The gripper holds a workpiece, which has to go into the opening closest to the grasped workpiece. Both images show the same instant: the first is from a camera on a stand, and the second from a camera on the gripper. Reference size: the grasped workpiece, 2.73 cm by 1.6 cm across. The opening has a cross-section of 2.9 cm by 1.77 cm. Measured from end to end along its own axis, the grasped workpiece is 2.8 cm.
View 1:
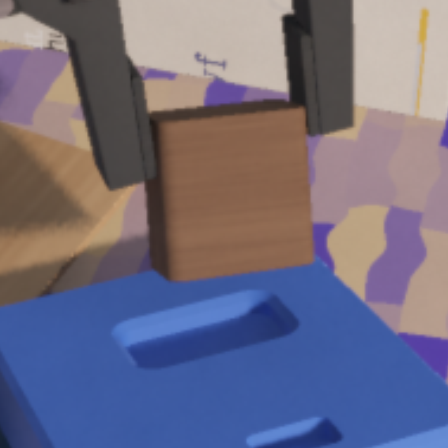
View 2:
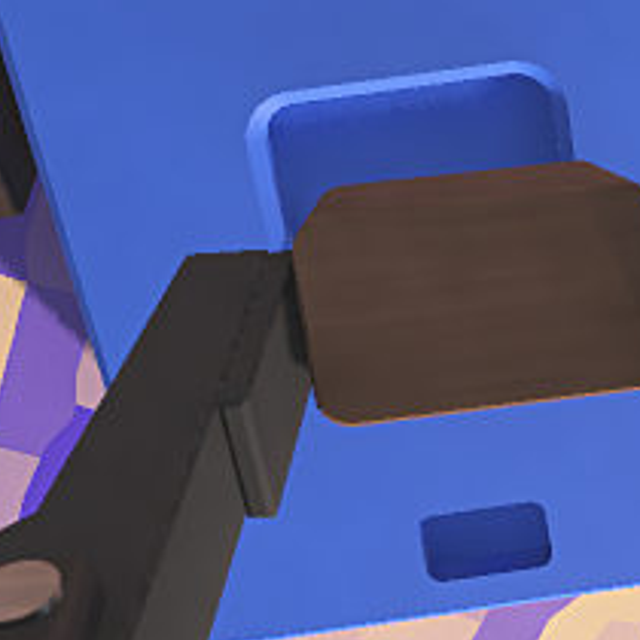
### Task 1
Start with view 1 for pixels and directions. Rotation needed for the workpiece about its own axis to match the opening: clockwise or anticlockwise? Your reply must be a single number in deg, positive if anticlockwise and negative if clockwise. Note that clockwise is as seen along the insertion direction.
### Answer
+3

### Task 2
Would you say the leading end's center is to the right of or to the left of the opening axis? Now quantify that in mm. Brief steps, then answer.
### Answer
Leading end at [232, 265], opening at [205, 327]
Gap along the axis ≈ 13.4 mm
Pushed straight in, it lands at [238, 331]
Its miss has a component of 32.7 px to the right
Scale that way ≈ 5.52 px/mm
Offset = 32.7 / 5.52 = 5.9 mm
So: 5.9 mm right

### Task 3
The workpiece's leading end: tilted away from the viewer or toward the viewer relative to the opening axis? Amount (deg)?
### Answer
13 degrees toward

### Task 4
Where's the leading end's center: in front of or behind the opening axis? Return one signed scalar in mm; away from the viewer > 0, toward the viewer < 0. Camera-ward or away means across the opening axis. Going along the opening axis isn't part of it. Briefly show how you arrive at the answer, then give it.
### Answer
View 1: leading end at [232, 265], opening at [205, 327]
View 2: leading end at [470, 257], opening at [417, 178]
Let g be the gap along the axis, d the offset away from view 1's camera, and s the offset to the right in view 1
s ≈ 5.9 mm
In view 1 it looks 10.5 mm out along the axis: 0.89 g + 0.46 d = 10.5
In view 2 it looks 6.4 mm out along the axis: 0.29 g - 0.96 d - 0.03 s = 6.4
Solving: g = 13.3 mm, d = -2.8 mm
So: -2.8
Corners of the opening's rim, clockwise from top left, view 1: [115, 327], [262, 290], [297, 328], [144, 368]
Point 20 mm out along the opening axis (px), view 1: [195, 228]
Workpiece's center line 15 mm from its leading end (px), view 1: [226, 183]
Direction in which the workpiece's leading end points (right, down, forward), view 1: [0.06, 0.99, 0.10]
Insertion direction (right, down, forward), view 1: [0.07, 0.94, 0.33]
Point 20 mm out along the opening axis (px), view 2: [406, 244]
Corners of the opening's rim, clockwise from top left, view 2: [253, 112], [547, 71], [571, 240], [293, 279]
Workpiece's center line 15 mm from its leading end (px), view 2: [479, 280]
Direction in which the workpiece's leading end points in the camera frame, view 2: [-0.16, -0.20, 0.97]
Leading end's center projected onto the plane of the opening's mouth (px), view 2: [472, 213]

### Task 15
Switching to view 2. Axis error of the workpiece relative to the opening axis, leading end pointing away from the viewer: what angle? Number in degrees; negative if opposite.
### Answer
+13

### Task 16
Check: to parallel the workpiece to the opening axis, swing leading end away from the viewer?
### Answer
No

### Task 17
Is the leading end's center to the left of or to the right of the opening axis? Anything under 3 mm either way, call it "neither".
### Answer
Right

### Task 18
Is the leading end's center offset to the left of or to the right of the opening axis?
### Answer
Right
